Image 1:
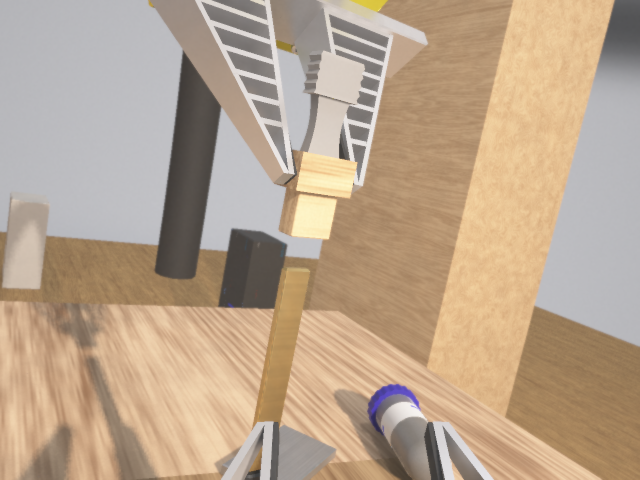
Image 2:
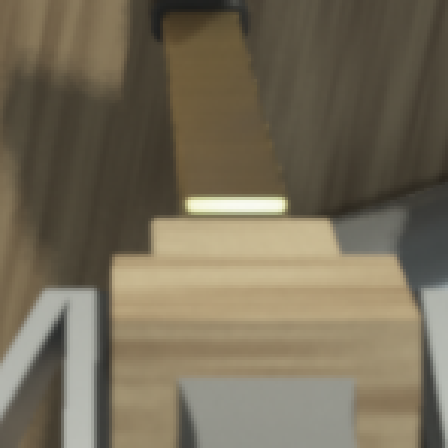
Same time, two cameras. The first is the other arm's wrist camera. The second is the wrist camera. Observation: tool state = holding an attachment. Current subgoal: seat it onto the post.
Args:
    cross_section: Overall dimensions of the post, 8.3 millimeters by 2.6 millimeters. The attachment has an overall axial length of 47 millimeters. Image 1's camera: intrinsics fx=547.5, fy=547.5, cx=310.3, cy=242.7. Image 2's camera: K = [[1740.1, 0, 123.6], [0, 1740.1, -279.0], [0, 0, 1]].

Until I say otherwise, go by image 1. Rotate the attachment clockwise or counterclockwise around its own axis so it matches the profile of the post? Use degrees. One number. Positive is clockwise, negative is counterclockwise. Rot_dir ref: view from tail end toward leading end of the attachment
0
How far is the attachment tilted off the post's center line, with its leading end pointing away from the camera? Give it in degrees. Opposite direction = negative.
0
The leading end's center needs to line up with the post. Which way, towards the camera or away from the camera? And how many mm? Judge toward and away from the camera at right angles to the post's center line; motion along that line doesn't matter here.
Towards, 0.2 mm
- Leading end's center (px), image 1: (303, 235)
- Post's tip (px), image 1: (296, 267)
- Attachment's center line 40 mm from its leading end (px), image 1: (332, 86)
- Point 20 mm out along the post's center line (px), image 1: (310, 196)
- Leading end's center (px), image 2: (240, 266)
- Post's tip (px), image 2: (235, 219)
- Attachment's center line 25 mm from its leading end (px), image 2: (270, 434)
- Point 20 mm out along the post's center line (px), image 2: (255, 330)
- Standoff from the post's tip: 9.2 mm
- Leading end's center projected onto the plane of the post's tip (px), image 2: (232, 219)
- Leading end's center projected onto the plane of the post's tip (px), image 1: (297, 267)
